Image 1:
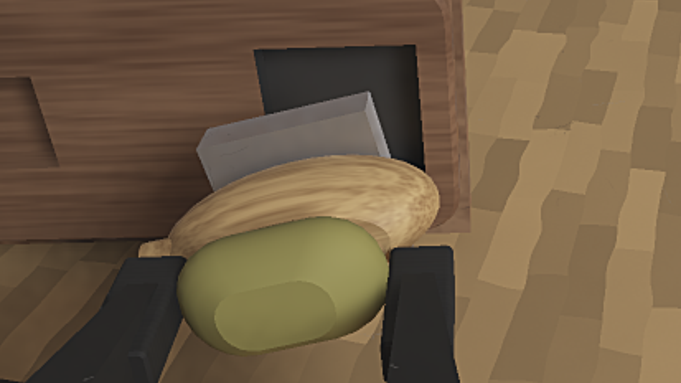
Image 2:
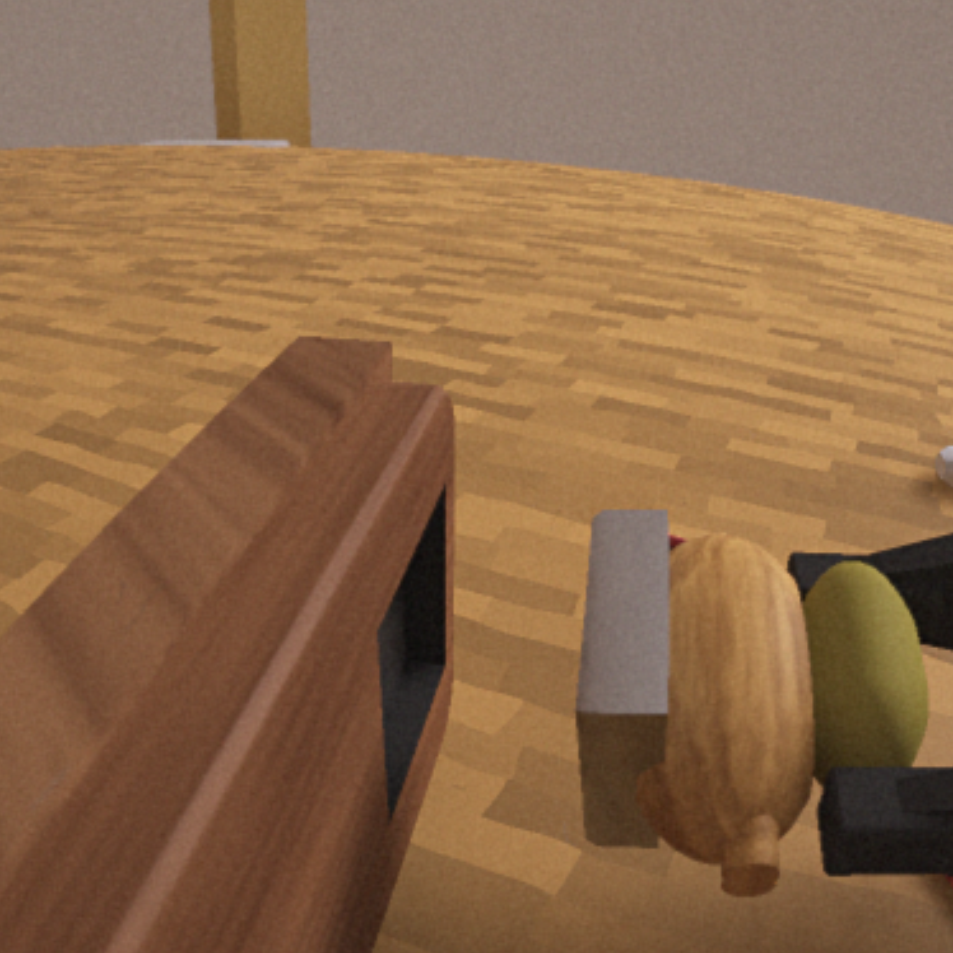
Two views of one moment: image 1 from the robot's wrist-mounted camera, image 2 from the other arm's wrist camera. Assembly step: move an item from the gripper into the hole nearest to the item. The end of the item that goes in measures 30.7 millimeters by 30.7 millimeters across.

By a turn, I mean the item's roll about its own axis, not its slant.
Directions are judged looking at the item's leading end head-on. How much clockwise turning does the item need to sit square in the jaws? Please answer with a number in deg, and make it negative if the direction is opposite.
-12

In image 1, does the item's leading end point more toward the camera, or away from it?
Away

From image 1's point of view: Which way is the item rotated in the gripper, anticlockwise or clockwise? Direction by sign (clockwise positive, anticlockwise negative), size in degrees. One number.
-12

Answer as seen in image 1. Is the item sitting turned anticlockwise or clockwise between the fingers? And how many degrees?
12 degrees anticlockwise

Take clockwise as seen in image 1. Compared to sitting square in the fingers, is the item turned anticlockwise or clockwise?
Anticlockwise
